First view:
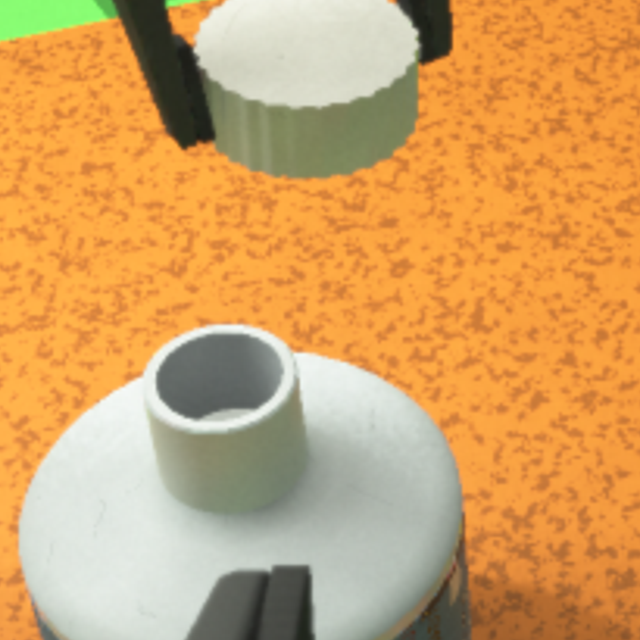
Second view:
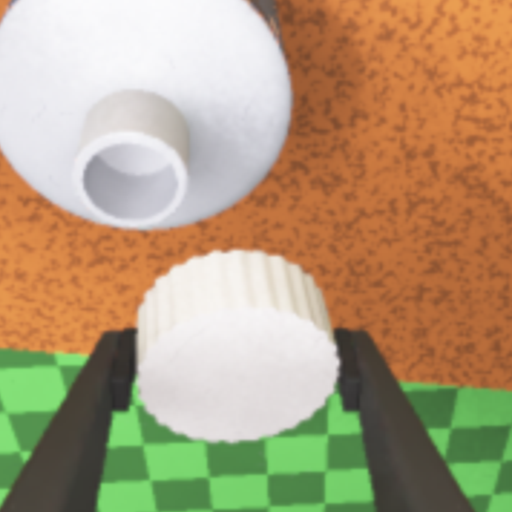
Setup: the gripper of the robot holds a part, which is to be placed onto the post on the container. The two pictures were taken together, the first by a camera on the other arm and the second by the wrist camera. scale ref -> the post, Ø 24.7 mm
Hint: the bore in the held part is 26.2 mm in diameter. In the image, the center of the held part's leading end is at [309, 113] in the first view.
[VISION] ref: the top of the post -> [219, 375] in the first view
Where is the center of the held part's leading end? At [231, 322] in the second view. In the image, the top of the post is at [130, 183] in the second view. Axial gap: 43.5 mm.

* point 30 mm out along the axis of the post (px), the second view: [118, 277]
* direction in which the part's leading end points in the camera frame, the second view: [-0.09, -0.63, 0.77]
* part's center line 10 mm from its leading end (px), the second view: [237, 366]
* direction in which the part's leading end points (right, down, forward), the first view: [-0.04, 0.74, 0.67]
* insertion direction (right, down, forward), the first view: [0.02, 0.73, 0.69]
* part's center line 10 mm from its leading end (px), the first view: [307, 56]
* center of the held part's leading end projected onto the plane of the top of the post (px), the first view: [334, 327]
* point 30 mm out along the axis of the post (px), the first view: [195, 232]
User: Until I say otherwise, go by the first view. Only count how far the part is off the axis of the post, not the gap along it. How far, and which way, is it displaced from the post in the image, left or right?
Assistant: 19 mm right
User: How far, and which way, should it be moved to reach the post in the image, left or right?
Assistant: 19 mm left
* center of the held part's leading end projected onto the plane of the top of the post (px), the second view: [226, 176]
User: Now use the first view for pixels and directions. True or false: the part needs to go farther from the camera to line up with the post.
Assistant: False
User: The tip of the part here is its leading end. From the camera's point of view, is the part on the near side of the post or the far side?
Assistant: The far side.
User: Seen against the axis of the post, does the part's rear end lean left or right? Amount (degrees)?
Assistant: right, 3 deg
